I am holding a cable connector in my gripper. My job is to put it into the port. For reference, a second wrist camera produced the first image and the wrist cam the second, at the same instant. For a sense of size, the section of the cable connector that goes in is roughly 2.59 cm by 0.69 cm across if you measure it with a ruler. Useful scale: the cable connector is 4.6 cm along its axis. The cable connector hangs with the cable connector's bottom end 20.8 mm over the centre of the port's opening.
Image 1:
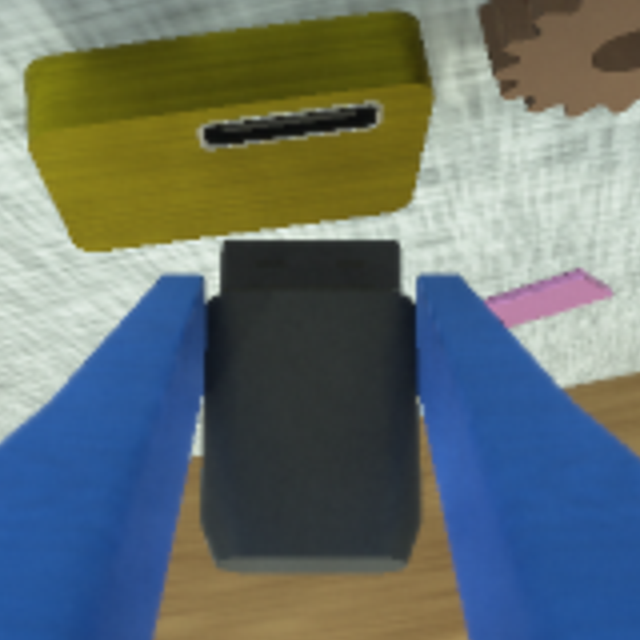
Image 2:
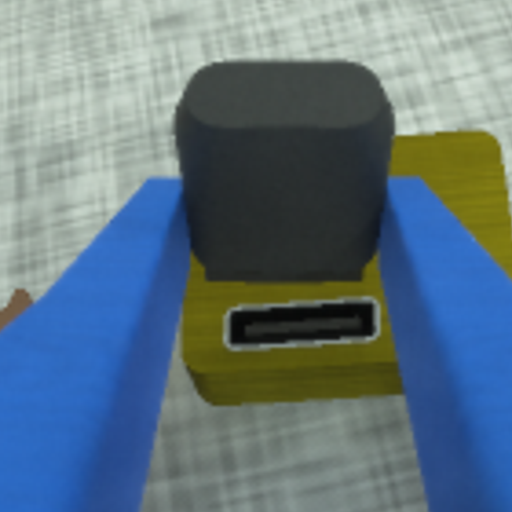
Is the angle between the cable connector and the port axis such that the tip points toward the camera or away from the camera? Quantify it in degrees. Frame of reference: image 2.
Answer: 7° away
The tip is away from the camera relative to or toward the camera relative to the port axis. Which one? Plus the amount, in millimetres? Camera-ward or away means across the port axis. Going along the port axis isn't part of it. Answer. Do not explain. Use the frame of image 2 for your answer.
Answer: 1.0 mm toward
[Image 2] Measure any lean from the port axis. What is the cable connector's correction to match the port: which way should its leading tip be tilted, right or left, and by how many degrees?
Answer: Right, 7 degrees
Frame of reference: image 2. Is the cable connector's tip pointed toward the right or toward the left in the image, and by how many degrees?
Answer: Toward the left, 7°
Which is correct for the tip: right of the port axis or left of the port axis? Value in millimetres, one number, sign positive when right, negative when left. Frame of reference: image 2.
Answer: -0.3
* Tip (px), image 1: (311, 249)
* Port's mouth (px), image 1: (290, 125)
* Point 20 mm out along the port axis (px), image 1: (309, 247)
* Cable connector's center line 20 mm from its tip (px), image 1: (311, 379)
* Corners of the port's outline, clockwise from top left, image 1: (202, 126), (377, 103), (375, 125), (206, 147)
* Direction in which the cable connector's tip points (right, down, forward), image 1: [0.00, -0.90, 0.44]
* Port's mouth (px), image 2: (301, 323)
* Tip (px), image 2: (284, 264)
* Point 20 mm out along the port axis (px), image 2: (285, 262)
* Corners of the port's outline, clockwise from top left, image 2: (229, 310), (374, 300), (376, 336), (228, 346)
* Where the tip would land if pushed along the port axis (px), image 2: (301, 328)
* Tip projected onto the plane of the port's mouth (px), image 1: (291, 122)
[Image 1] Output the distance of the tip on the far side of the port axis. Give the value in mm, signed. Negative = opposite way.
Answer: -1.0
